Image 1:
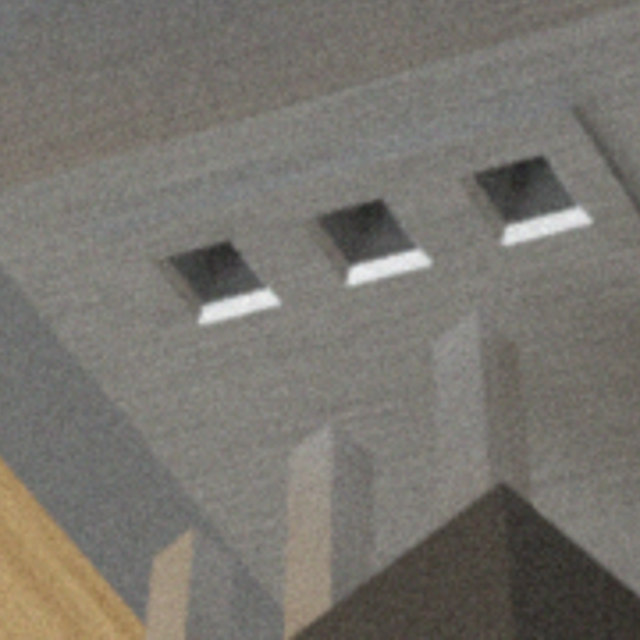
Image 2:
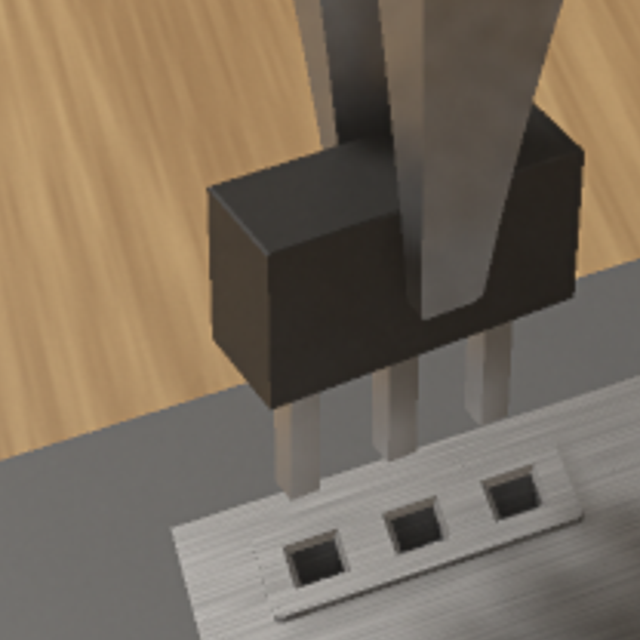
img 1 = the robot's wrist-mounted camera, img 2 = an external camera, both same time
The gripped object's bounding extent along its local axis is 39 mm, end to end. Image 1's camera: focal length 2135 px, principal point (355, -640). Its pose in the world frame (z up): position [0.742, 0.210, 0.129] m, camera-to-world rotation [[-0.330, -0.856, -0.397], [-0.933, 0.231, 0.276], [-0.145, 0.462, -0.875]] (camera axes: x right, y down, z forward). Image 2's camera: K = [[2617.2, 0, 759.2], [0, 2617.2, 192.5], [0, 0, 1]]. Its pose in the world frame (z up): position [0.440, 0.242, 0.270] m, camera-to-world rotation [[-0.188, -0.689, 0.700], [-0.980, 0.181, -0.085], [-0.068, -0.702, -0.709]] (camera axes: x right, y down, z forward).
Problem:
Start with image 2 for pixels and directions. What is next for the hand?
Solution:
Tilt the gripped object's tail end 12° left and 5° towards the camera, pivoting on its leading end. Twist it 16° clockwise, as seen from its tail end. Shift the gripped object 1 mm away from the camera. Then push it straight in.
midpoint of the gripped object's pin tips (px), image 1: (331, 453)
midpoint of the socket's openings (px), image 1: (365, 242)
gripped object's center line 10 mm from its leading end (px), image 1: (329, 594)
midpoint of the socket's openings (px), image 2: (416, 525)
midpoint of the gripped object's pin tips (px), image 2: (394, 447)
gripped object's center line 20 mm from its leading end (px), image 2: (396, 310)
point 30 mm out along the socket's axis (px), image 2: (372, 355)
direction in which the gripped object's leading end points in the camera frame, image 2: [-0.10, 0.79, 0.60]
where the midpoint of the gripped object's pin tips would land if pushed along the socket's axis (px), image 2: (415, 530)
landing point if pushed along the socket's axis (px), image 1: (366, 249)

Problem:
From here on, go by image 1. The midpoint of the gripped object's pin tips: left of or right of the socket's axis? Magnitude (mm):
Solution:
0 mm
